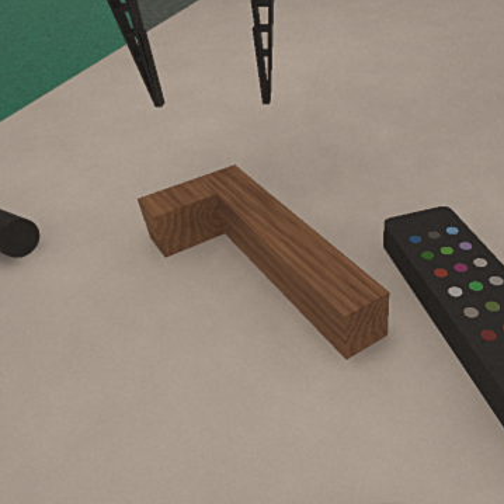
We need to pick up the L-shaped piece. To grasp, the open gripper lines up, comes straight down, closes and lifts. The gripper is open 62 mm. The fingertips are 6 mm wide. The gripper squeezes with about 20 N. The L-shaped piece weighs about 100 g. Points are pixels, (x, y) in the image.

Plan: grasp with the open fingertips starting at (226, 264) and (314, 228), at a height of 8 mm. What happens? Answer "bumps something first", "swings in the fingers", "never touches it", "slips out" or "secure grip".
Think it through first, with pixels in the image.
Way in: clear.
The fingers overlap it by 23 mm from their tips.
Width at the pads: 26 mm
Once gripped, the pads press on it head-on.
Weight: about 100 g
Center of mass: (260, 240), 4 mm horizontally from the middle of where it's gripped
The pads can hold that.
Answer: secure grip
